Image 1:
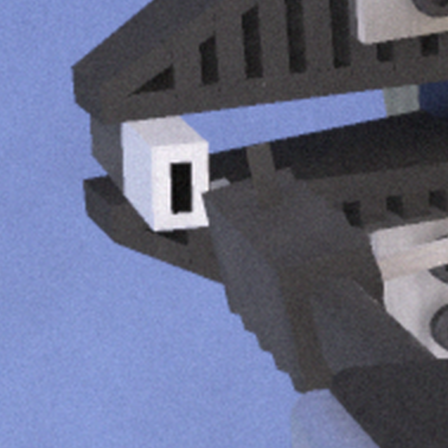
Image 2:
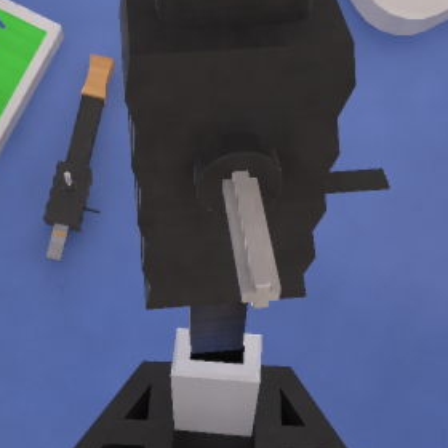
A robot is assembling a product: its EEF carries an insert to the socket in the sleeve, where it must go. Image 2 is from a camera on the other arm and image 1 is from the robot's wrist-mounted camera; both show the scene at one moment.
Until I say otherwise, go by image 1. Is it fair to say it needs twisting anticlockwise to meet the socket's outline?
No

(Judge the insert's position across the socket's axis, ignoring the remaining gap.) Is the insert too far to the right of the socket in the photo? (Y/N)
Y

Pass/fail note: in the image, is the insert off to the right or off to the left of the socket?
Off to the right
